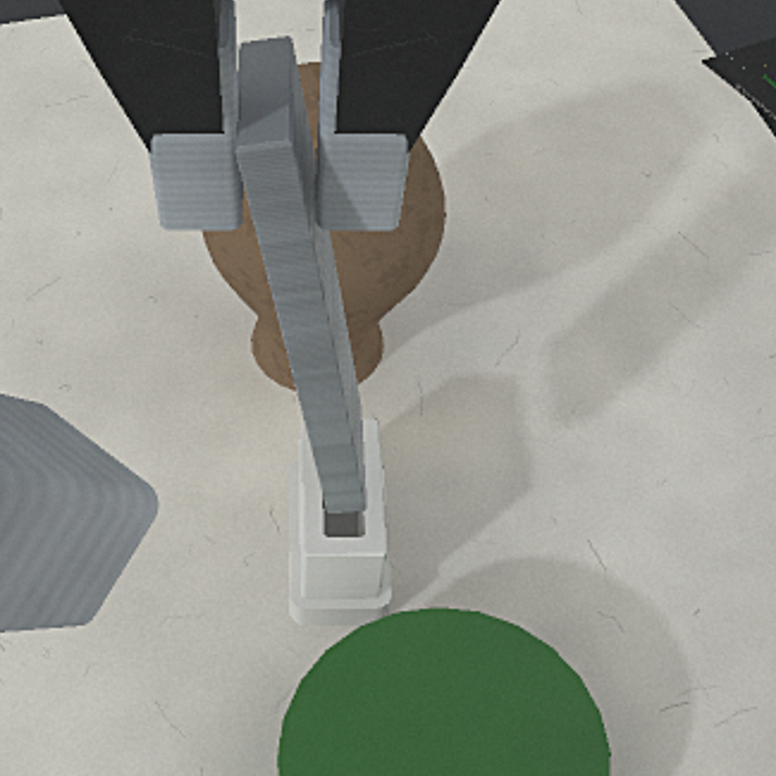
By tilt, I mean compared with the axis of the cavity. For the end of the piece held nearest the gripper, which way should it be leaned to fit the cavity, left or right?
right
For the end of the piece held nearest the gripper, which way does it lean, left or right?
left
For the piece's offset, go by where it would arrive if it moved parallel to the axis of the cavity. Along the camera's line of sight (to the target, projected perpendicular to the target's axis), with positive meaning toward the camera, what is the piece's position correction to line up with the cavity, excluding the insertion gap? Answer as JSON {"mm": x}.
{"mm": -3}
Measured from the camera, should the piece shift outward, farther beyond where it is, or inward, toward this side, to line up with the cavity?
Outward
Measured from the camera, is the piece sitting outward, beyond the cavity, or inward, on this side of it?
Inward
